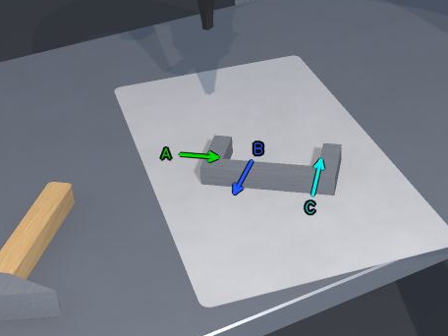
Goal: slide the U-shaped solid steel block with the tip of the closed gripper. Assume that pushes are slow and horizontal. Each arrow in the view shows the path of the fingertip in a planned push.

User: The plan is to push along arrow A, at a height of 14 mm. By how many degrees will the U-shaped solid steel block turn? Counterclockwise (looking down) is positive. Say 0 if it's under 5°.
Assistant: 0
